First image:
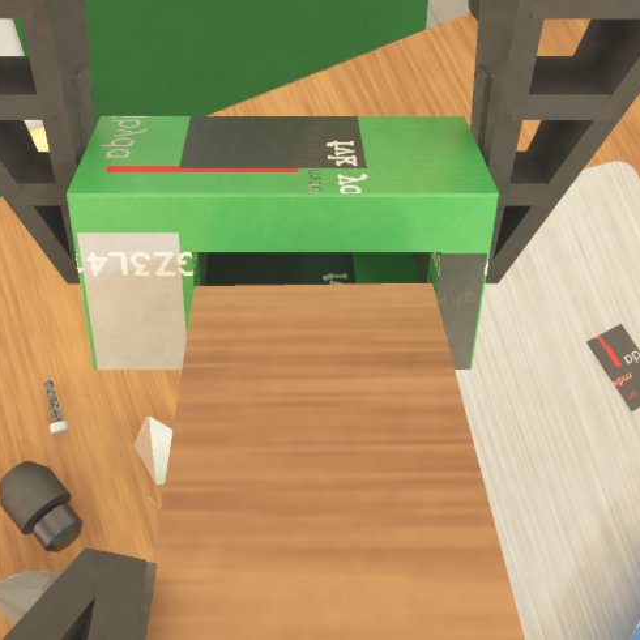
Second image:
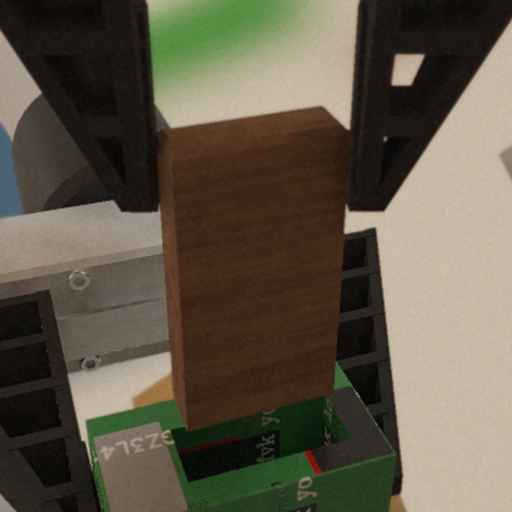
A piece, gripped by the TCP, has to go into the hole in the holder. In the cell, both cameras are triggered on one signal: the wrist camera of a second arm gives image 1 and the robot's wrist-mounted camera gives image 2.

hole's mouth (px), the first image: (315, 295)
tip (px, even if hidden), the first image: (312, 313)
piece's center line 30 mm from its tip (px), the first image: (324, 538)
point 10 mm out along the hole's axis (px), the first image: (318, 350)
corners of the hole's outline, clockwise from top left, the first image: (191, 252), (441, 252), (431, 336), (197, 336)
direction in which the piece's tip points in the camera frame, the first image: [0.00, -0.55, 0.83]
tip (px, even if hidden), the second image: (253, 398)
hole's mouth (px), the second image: (260, 434)
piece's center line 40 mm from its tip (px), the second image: (253, 180)
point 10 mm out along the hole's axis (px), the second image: (260, 388)
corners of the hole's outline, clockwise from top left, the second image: (169, 429), (324, 391), (352, 438), (188, 482)
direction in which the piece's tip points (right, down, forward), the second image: [0.00, 0.85, 0.53]
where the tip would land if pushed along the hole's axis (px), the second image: (253, 426)
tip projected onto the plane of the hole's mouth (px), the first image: (311, 280)
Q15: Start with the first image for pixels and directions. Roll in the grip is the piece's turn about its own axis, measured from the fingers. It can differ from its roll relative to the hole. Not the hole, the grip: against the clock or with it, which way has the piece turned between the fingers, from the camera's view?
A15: against
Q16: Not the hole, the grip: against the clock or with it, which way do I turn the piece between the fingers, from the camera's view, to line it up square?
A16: with
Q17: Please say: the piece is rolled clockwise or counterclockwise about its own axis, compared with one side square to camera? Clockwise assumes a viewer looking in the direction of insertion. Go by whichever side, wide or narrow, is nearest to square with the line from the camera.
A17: clockwise
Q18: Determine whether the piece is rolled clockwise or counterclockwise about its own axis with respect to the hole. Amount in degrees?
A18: counterclockwise, 1°
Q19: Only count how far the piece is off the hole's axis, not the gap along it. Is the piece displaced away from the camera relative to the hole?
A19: No
